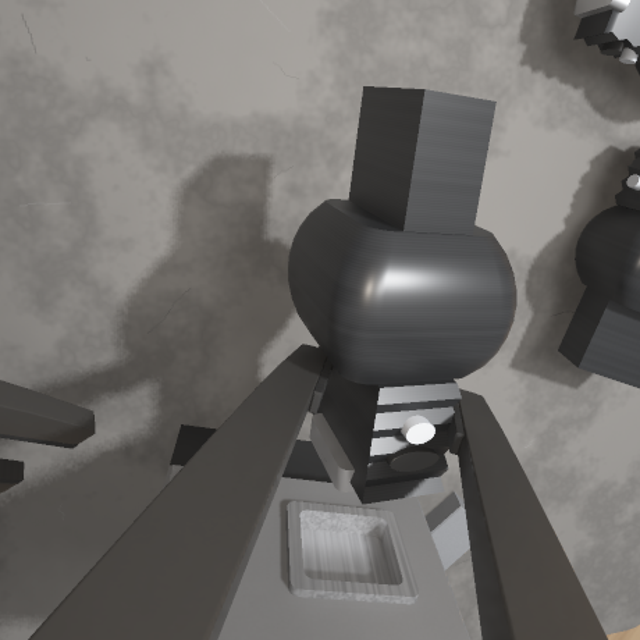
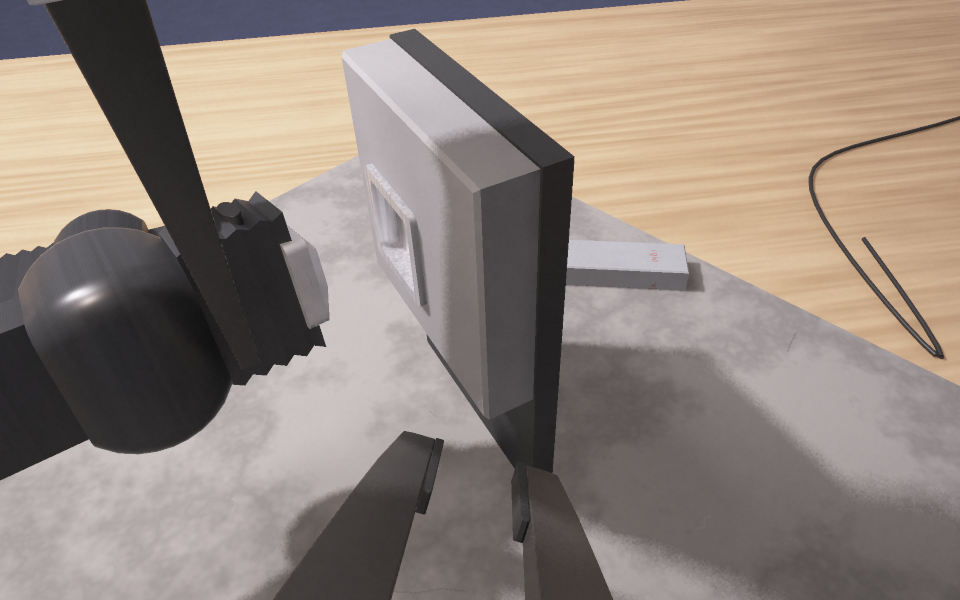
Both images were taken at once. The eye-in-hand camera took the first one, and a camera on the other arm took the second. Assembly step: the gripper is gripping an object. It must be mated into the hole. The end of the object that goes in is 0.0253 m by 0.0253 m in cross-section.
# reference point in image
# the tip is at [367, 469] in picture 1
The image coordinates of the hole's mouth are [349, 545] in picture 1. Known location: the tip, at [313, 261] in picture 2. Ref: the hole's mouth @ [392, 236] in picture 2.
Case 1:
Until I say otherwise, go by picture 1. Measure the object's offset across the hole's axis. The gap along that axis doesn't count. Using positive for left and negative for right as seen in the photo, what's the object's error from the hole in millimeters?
+0.7 mm

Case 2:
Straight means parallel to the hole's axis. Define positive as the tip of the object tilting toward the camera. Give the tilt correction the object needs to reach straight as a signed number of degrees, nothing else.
3

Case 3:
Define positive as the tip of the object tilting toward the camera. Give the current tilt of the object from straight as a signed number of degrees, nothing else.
-3

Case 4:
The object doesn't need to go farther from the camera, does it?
Yes, it does.

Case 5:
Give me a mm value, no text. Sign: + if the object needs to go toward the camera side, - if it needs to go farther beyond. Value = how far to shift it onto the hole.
-2.4

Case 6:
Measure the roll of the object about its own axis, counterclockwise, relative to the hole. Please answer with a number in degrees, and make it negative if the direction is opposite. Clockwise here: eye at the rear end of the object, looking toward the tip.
13

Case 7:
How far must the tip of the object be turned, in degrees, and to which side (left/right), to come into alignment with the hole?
6 degrees, left

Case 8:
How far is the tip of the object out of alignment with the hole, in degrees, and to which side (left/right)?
6 degrees, right

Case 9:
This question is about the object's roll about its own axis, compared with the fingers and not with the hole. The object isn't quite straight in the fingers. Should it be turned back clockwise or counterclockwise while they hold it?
It should be turned back clockwise, 27 degrees.

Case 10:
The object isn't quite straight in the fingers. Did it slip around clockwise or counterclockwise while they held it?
It slipped around counterclockwise, 27 degrees.
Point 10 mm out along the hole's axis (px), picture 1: [358, 512]
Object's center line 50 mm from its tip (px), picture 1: [395, 281]
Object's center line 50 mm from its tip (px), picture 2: [126, 339]
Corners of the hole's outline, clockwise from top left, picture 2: [369, 178], [405, 224], [414, 294], [380, 247]
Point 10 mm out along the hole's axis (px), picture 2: [359, 247]
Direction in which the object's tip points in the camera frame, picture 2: [0.82, -0.40, 0.42]
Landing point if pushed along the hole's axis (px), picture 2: [393, 233]
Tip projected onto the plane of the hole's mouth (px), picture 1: [344, 550]
